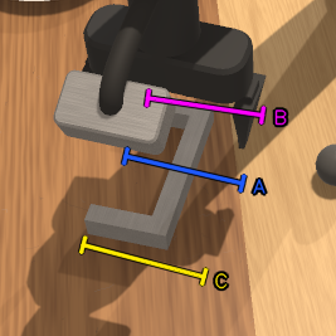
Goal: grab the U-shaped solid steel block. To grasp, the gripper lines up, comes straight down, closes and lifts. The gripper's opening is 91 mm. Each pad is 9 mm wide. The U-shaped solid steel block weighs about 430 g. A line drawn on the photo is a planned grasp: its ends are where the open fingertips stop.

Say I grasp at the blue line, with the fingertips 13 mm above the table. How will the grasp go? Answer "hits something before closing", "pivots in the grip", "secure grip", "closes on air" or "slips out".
secure grip
